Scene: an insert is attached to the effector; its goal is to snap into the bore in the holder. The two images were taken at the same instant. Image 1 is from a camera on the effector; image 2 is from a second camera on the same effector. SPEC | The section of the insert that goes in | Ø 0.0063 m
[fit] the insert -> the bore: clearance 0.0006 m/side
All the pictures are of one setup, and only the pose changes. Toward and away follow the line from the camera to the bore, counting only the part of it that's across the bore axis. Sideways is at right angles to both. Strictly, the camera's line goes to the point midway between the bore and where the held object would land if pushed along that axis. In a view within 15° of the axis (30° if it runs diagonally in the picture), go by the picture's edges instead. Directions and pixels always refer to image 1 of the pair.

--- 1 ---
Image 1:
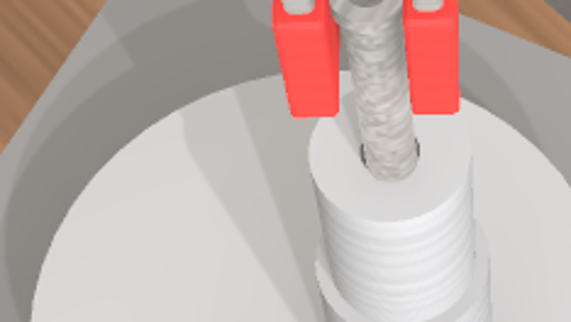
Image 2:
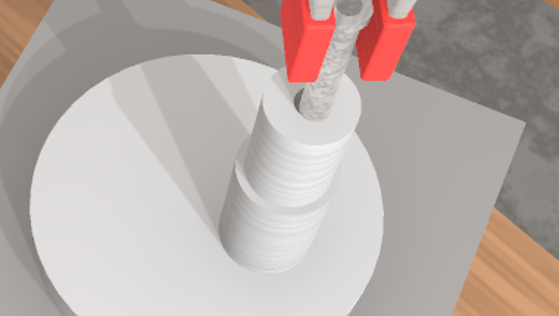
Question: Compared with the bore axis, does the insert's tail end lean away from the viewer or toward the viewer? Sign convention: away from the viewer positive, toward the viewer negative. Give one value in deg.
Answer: 1

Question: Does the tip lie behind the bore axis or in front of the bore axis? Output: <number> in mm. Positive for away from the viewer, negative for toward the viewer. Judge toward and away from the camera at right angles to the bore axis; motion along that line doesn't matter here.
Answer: -1.7

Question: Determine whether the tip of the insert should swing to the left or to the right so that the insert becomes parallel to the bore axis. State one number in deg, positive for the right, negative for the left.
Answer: -1

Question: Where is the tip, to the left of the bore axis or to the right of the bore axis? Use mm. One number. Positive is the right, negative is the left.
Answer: 0.1

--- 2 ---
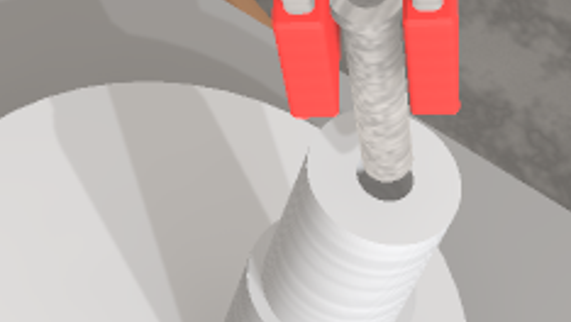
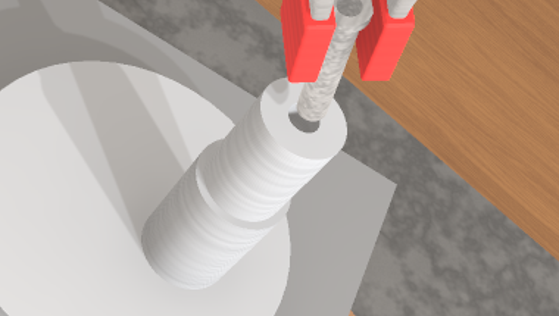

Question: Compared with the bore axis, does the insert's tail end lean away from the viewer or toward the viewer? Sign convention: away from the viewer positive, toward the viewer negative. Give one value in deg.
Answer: -9

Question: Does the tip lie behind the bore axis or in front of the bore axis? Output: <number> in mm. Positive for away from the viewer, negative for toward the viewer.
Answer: -1.1

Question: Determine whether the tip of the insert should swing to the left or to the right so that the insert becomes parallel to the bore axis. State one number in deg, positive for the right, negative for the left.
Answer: -16

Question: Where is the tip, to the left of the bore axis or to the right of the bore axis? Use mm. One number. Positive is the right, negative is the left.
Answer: -0.6

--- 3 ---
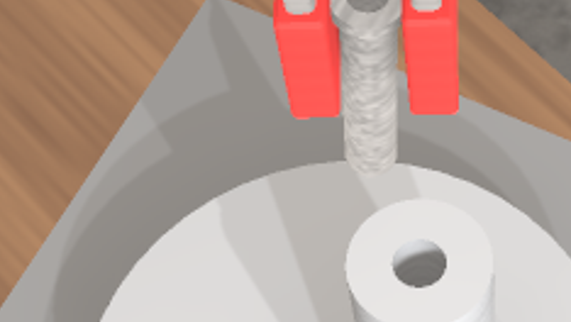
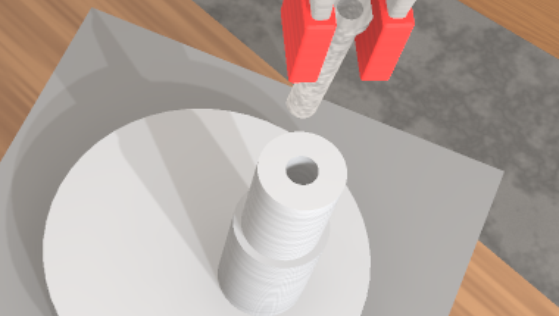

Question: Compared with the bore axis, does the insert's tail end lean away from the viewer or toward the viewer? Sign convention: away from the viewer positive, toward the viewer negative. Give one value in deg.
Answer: -3

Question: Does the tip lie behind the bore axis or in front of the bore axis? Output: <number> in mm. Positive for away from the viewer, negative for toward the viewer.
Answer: 2.0

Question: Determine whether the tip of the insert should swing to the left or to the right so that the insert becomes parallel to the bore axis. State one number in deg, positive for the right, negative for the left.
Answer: 3

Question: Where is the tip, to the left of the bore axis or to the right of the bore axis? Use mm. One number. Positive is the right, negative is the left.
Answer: -4.5

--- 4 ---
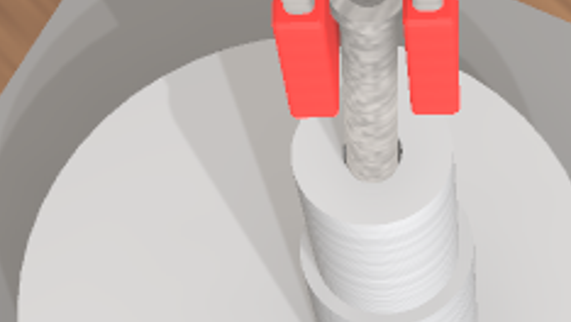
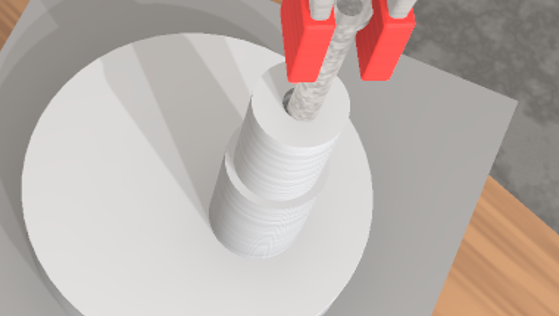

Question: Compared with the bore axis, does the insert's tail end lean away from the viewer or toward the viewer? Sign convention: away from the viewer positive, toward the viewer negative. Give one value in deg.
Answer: 4

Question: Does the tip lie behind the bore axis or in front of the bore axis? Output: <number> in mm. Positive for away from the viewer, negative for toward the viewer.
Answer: -1.8

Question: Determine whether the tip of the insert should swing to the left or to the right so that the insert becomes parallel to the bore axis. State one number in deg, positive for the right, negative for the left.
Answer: 4

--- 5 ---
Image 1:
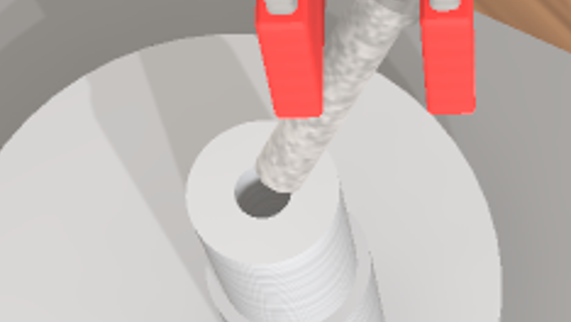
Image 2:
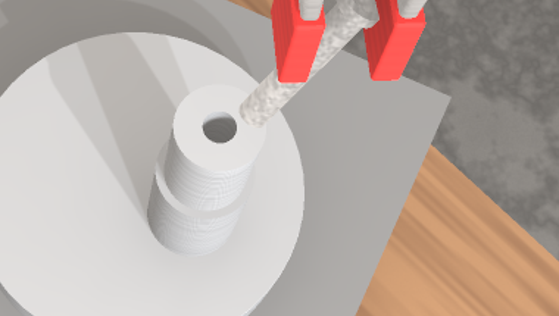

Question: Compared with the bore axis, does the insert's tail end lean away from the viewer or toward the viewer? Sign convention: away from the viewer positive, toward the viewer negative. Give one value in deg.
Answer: 8

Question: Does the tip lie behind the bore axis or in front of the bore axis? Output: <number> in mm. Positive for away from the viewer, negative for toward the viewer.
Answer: -5.2

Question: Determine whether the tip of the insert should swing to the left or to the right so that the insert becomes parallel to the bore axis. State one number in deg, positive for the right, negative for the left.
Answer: 32

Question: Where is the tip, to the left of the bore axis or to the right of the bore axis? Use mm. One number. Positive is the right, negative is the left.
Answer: 2.8

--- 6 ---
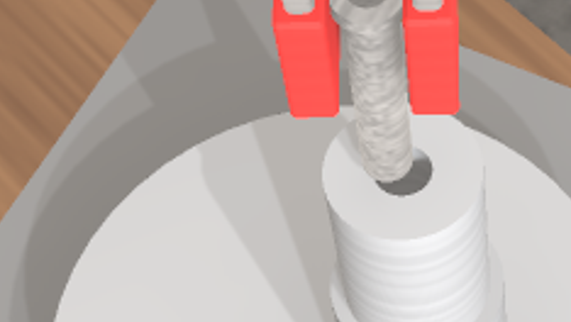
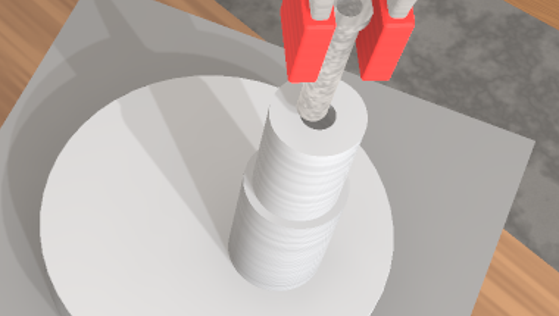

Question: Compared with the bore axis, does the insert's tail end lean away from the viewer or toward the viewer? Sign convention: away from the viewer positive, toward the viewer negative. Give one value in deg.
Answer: -2

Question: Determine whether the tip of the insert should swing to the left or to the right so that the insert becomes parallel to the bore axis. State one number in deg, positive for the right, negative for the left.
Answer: 1

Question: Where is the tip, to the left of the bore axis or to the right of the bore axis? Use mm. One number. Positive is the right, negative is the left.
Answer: -1.7
